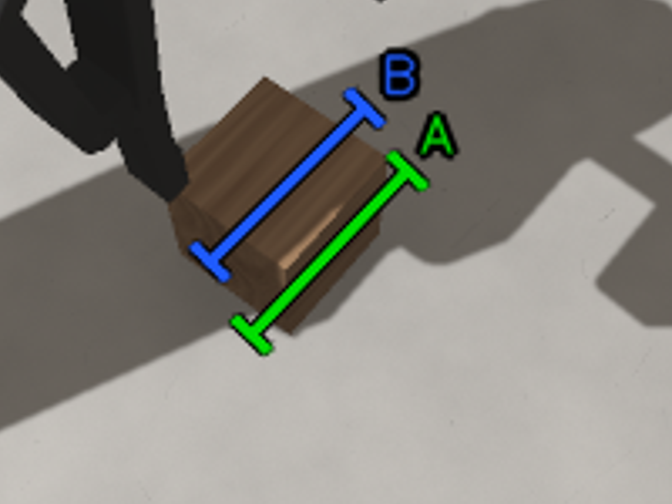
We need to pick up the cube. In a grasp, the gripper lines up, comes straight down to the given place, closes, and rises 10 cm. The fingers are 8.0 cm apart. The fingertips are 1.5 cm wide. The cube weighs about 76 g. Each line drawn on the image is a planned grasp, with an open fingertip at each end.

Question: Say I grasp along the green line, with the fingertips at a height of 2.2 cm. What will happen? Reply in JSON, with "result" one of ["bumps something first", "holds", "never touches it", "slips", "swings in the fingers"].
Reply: {"result": "holds"}
